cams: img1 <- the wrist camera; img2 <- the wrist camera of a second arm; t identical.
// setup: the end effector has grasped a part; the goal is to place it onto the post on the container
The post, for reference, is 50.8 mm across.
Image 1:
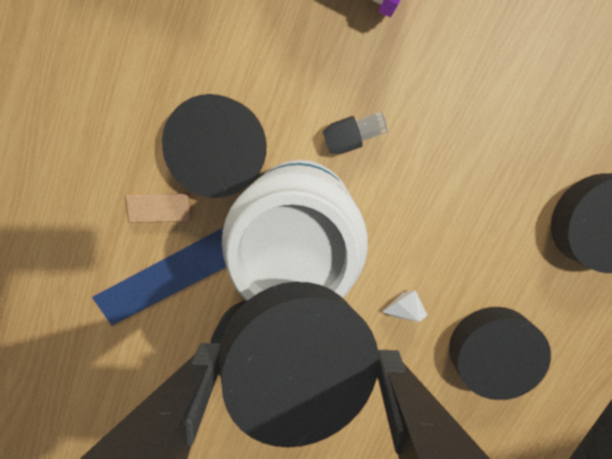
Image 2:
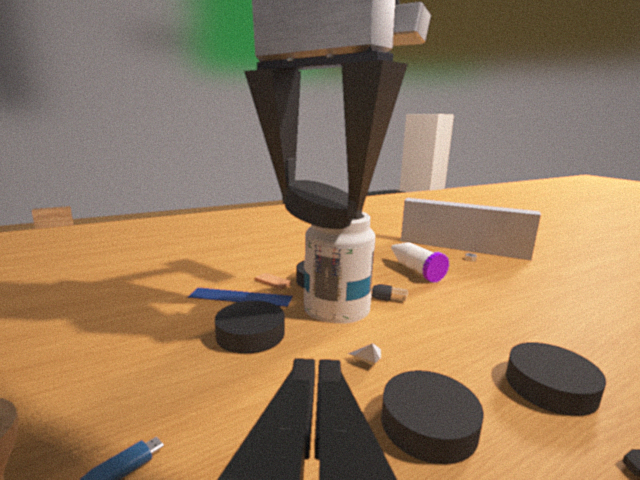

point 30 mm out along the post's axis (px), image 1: [287, 290]
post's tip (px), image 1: [292, 258]
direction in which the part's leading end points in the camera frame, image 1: [-0.25, -0.18, 0.95]
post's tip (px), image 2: [340, 214]
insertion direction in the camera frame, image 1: [0.03, -0.23, 0.97]
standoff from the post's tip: 8 mm
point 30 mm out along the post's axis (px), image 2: [342, 180]
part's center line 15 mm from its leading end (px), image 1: [303, 372]

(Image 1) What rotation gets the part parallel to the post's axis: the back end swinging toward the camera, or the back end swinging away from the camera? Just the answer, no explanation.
away

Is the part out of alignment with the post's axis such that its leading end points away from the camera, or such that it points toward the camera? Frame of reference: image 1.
away
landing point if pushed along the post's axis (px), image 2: [317, 222]

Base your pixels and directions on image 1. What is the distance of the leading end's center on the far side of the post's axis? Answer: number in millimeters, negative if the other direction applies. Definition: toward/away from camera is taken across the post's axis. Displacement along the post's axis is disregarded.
34
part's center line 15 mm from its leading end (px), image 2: [323, 195]
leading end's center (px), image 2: [318, 213]
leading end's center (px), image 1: [292, 350]
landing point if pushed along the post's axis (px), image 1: [293, 339]

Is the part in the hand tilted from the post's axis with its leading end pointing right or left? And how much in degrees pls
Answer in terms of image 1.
left, 16 degrees

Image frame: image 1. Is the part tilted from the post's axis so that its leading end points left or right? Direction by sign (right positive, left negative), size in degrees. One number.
-16

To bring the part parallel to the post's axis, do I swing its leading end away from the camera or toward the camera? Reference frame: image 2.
toward

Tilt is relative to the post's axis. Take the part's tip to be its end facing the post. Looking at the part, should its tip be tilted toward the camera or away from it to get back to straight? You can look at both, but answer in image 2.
toward
